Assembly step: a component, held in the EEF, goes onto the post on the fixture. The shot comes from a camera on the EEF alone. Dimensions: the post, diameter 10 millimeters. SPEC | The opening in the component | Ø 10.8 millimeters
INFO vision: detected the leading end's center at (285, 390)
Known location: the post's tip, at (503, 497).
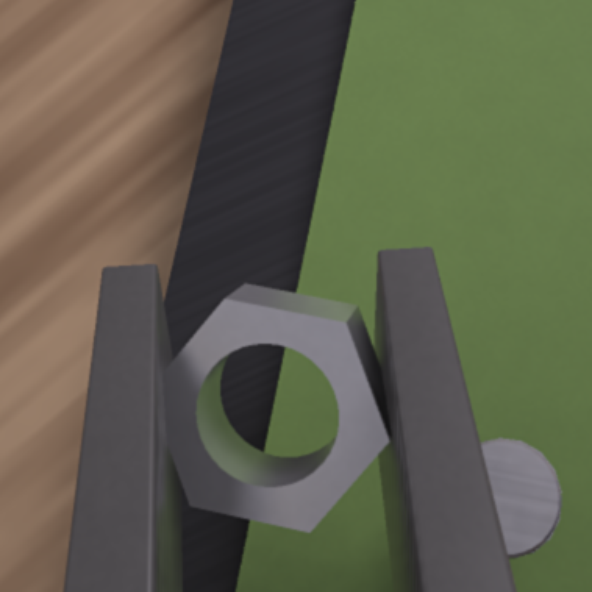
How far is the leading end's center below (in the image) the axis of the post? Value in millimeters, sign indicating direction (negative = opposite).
-8

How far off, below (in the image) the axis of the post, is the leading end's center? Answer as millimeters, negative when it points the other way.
-8

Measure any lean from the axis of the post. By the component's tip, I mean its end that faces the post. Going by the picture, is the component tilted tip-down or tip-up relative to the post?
tip-up

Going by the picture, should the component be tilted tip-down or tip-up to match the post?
tip-down

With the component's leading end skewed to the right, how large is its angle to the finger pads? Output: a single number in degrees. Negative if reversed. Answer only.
10

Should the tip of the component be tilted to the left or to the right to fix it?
The tip should be tilted to the left.

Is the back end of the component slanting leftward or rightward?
It slants leftward.

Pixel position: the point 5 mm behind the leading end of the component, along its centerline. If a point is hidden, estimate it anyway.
(275, 404)

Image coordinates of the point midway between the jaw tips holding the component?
(272, 337)

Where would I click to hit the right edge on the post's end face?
(561, 497)

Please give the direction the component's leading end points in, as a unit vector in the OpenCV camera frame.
[0.16, -0.04, 0.99]

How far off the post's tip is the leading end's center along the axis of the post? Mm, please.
Unclear from nearly end-on: about 1 to 14 mm. A side view would settle it.

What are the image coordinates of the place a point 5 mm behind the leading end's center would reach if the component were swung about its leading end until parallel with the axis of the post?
(282, 383)

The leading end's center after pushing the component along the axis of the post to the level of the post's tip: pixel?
(288, 399)

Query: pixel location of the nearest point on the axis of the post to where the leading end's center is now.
(512, 494)
